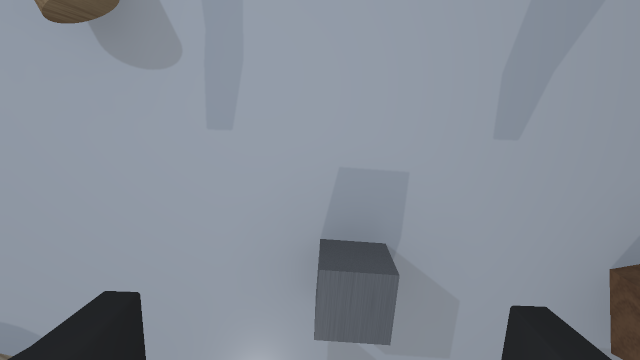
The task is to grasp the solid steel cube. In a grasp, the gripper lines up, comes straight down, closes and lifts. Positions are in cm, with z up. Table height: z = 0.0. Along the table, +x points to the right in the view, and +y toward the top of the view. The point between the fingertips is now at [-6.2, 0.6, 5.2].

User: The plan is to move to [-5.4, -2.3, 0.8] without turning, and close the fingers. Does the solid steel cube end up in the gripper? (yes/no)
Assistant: yes

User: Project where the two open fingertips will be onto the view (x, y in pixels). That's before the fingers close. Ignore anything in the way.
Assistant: [227, 324] and [458, 332]

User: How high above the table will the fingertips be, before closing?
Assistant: 0.8 cm

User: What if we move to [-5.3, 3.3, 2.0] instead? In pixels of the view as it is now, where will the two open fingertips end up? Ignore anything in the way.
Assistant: [211, 198] and [491, 208]
